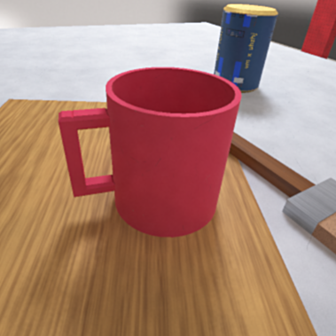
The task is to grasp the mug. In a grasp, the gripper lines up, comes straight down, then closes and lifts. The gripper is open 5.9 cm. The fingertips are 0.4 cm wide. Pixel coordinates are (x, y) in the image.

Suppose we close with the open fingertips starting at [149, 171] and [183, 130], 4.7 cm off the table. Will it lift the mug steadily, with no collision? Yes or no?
No
